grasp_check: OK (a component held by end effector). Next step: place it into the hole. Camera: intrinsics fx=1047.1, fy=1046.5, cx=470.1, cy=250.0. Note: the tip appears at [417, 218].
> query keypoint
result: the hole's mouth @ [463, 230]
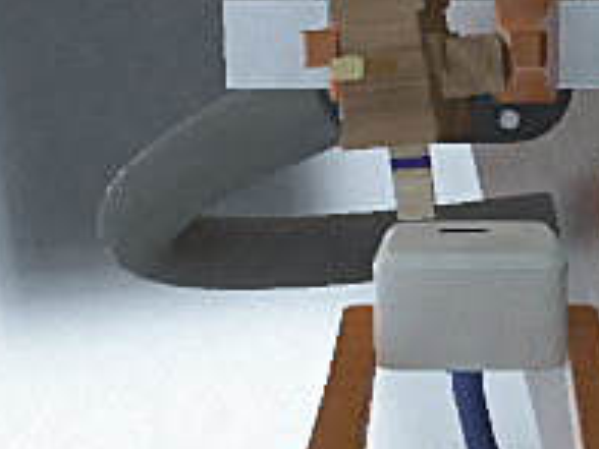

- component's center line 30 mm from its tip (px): [392, 20]
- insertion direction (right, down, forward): [0.00, 0.98, 0.20]
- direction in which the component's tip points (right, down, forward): [0.12, 0.98, 0.19]
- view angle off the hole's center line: 79°
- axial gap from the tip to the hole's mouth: 1.3 mm
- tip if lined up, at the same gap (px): [463, 221]
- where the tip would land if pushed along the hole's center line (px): [417, 227]

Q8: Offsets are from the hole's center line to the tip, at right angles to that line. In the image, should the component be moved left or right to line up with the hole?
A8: Right

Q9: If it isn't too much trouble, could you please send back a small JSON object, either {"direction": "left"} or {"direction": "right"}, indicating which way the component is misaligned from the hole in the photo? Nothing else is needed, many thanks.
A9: {"direction": "left"}

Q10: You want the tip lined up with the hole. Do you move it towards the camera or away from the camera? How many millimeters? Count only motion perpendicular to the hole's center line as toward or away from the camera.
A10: Can't tell exactly from this view: probably between 12.0 mm towards and 1.0 mm towards. I'd look again from closer, or from another side.

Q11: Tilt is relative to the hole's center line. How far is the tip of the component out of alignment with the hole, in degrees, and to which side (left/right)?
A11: 7 degrees, right

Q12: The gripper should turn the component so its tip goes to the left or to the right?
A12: So the tip goes to the left.

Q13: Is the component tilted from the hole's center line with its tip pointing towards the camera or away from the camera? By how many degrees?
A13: towards, 1°

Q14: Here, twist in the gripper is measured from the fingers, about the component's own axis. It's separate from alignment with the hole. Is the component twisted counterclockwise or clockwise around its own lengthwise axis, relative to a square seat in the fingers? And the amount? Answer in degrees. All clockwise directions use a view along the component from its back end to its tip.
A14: Can't tell exactly from this view: somewhere between 47° clockwise and 11° clockwise. A closer look or another angle would help.

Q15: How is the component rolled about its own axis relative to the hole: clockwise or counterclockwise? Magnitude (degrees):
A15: Hard to tell from this view: probably between 35° clockwise and 0°. A closer look or another angle would help.
